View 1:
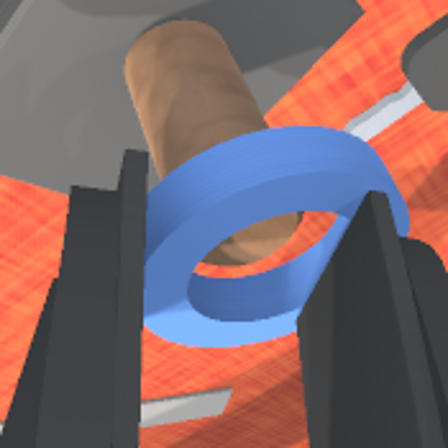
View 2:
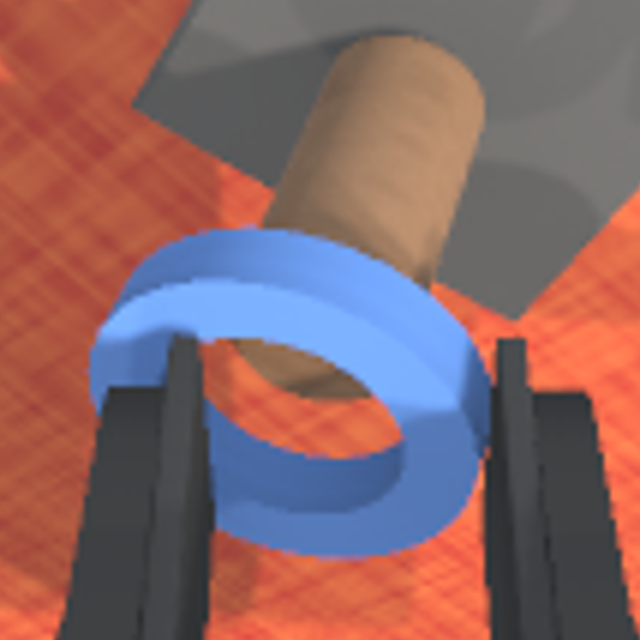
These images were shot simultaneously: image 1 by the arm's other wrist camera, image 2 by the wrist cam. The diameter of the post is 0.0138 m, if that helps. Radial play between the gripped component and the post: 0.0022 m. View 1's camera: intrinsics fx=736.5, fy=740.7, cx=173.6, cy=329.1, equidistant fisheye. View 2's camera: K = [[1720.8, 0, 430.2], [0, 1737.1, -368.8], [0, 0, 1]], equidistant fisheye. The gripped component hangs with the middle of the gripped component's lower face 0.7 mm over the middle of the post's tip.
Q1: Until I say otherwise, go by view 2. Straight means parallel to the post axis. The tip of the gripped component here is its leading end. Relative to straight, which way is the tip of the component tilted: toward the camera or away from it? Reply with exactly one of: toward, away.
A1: away
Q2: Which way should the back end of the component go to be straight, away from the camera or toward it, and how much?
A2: Away from the camera, 2 degrees.
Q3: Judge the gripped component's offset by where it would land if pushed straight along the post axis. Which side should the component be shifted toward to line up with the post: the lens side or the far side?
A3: the lens side
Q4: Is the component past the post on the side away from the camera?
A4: Yes
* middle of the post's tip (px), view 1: [247, 233]
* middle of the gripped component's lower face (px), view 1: [258, 225]
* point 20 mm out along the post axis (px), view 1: [314, 400]
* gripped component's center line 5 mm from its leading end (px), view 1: [274, 264]
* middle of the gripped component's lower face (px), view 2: [301, 373]
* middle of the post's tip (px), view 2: [308, 350]
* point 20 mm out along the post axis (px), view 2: [223, 566]
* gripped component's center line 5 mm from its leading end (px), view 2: [281, 422]
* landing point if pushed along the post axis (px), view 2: [304, 366]
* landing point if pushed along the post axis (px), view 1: [256, 220]
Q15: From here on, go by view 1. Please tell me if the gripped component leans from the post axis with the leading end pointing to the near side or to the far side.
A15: near side
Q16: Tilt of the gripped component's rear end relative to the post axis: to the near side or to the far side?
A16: far side
